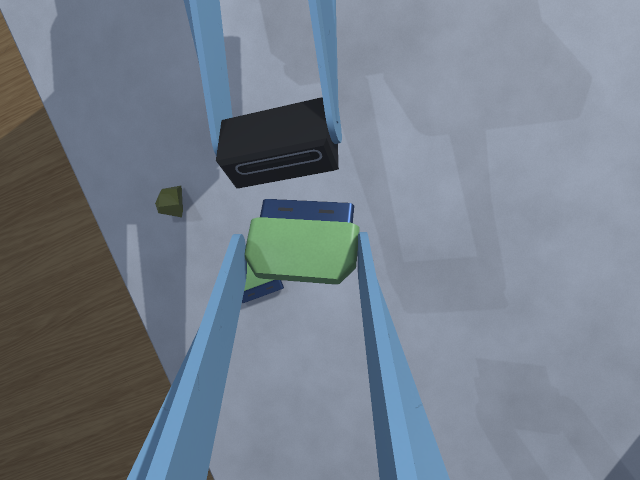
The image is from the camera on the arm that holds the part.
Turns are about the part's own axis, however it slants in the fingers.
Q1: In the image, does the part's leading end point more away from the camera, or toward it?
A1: Away

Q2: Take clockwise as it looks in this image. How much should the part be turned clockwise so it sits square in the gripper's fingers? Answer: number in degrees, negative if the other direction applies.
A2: 5.9

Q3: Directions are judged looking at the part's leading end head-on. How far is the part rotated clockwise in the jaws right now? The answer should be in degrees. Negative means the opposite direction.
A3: 5.9

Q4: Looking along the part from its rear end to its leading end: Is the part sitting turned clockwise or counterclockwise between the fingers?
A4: Counterclockwise
